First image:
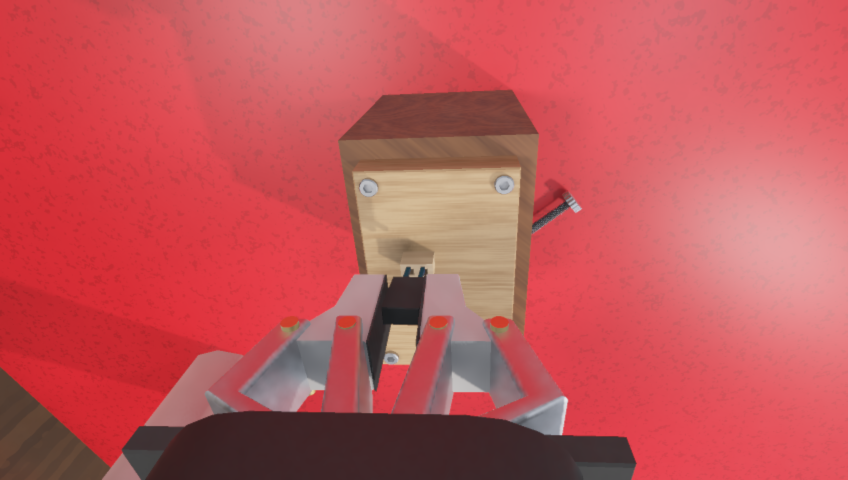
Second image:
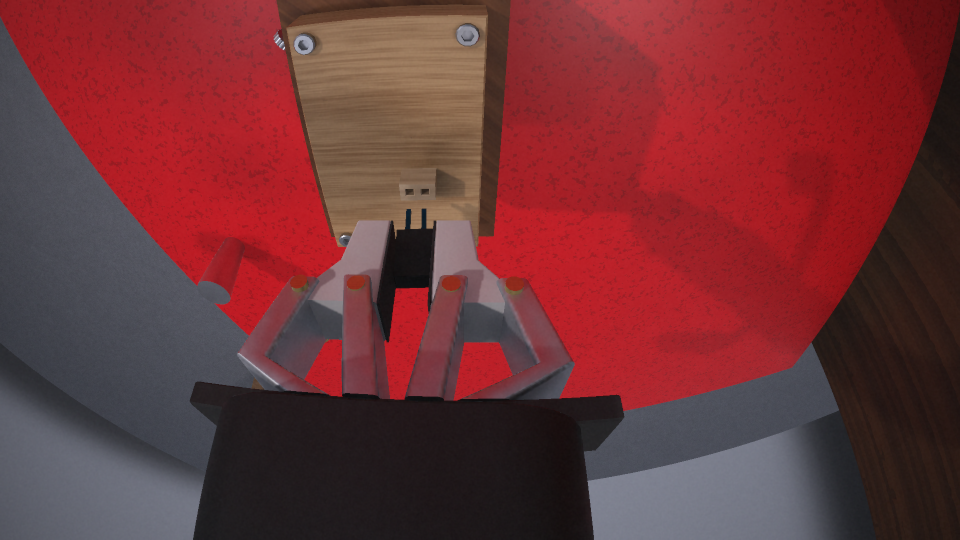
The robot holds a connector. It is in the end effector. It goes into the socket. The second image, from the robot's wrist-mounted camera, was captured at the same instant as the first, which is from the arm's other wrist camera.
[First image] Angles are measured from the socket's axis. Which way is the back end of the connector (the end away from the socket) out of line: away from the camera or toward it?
Toward it

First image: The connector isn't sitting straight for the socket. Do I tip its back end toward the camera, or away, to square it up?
Away

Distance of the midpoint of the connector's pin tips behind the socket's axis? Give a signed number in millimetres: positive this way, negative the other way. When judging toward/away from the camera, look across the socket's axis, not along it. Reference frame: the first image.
-4

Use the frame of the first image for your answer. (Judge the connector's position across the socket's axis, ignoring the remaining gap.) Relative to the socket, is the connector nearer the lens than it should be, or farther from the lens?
Nearer

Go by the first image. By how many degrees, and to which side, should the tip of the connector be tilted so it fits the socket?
3° to the left

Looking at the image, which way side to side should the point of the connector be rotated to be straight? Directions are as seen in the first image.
Left
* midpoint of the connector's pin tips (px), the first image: [415, 268]
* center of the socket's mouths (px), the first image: [416, 272]
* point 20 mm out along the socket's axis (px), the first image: [410, 306]
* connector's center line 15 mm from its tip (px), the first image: [408, 291]
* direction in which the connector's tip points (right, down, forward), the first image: [0.12, -0.43, 0.90]
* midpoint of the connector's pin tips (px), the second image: [416, 210]
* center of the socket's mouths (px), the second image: [417, 192]
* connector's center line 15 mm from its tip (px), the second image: [415, 244]
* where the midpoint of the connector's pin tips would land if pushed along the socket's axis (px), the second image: [417, 202]
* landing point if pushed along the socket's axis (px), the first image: [417, 262]

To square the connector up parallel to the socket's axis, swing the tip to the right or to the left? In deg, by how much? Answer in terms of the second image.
3 deg right

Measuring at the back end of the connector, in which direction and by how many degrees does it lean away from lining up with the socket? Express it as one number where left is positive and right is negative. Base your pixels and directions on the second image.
-3°
